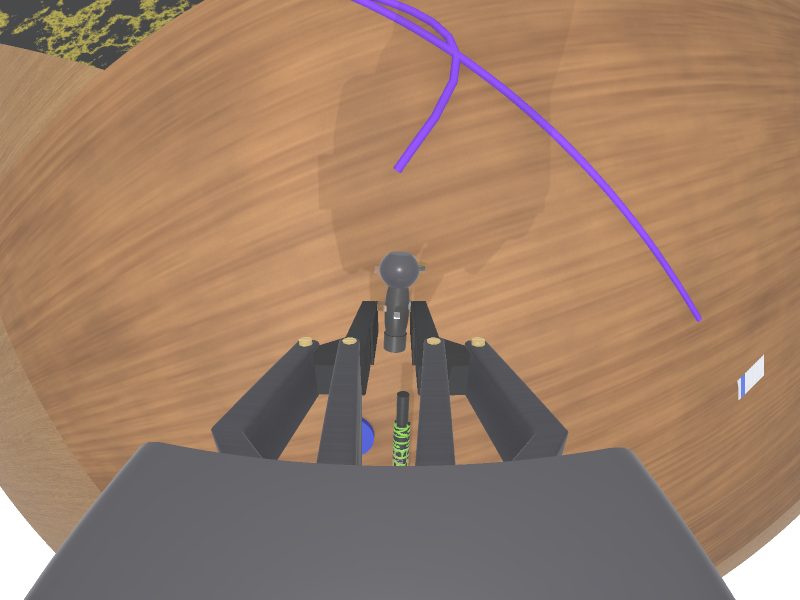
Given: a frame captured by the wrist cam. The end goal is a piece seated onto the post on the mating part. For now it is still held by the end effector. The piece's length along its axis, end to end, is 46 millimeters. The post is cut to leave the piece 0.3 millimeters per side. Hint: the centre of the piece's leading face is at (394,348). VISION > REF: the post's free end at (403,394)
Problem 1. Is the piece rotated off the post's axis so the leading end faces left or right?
Left

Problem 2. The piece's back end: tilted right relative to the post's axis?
Yes

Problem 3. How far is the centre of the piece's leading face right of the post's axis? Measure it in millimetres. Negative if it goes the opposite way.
-5.1

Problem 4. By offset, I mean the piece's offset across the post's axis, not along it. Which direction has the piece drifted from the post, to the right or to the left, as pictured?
It has drifted to the left.

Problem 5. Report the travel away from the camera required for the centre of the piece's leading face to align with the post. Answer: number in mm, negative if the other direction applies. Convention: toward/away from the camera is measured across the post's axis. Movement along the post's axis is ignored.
2.5

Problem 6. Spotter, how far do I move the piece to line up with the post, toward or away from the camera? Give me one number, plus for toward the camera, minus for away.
-2.5 mm
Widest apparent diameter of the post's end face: 13 px
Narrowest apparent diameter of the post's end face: 7 px
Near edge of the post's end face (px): (403,397)
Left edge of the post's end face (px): (396,394)
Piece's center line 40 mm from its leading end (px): (399,266)
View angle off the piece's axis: 65°
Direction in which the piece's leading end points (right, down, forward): [-0.06, 0.95, 0.30]
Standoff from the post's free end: 27.5 mm
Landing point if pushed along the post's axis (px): (393,396)
